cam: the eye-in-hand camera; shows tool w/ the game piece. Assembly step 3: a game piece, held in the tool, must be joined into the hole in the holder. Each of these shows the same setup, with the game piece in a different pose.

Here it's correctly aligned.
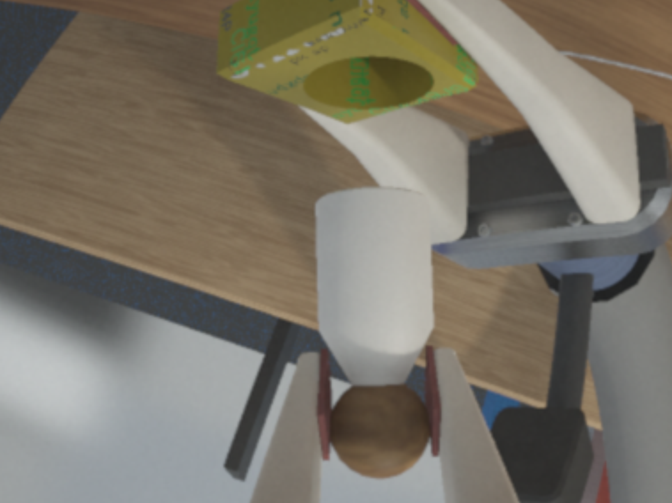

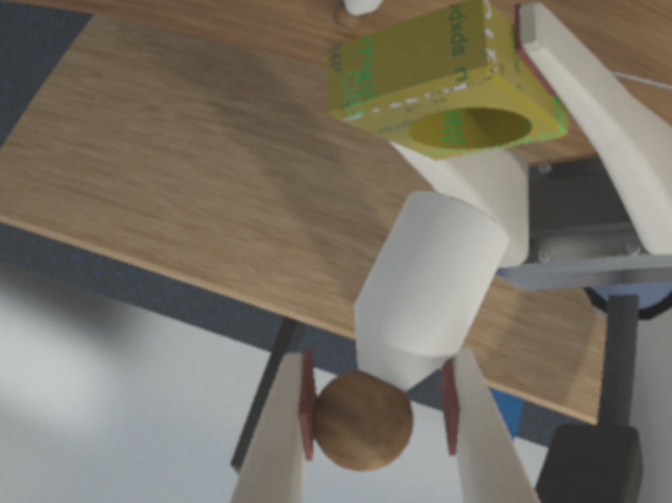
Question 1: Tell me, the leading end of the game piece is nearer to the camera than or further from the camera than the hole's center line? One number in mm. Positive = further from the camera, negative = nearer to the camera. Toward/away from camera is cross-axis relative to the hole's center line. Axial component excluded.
-6
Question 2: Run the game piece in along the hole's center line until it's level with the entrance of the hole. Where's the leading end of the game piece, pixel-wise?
[453, 121]

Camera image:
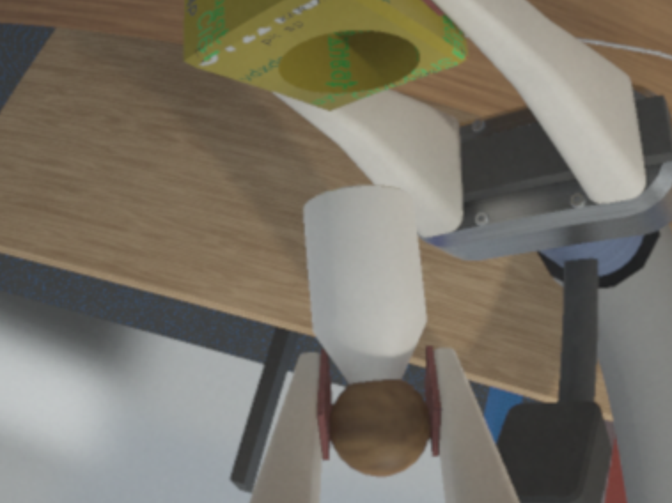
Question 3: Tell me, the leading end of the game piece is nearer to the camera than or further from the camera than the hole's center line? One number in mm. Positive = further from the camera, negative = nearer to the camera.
+16
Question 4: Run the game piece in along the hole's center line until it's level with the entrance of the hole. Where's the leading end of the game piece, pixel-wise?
[348, 94]
